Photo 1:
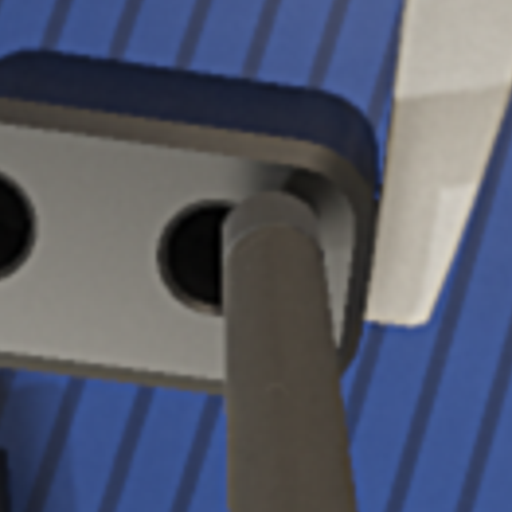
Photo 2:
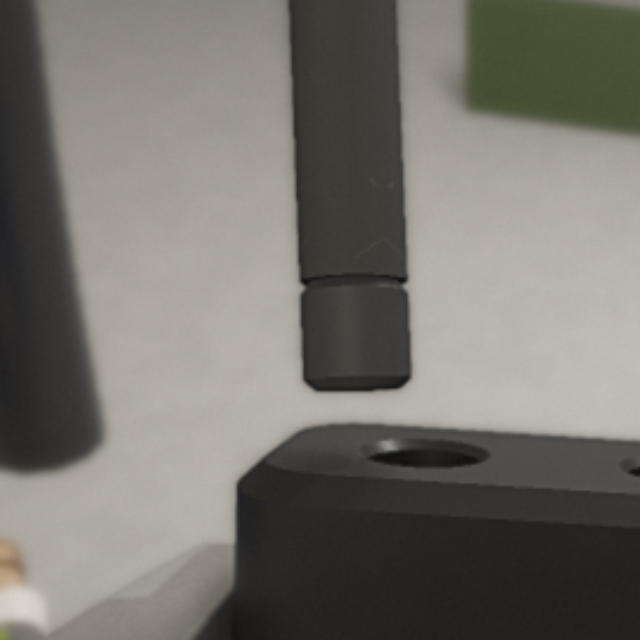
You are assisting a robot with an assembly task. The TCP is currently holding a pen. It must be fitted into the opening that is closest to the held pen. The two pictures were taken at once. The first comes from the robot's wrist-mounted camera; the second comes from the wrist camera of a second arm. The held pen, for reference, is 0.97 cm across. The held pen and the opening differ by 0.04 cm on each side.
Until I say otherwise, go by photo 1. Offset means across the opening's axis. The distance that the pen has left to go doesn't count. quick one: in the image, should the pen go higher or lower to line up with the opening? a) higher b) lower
b
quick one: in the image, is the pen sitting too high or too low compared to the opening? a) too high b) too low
a
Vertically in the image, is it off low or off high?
High
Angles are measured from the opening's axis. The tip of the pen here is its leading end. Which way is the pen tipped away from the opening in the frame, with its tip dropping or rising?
rising
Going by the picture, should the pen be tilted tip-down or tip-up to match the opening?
tip-down
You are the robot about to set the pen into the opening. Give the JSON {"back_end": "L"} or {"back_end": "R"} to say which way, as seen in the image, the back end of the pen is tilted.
{"back_end": "R"}
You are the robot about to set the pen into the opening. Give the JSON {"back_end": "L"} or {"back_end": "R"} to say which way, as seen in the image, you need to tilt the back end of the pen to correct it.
{"back_end": "L"}
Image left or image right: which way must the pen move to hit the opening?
Image left
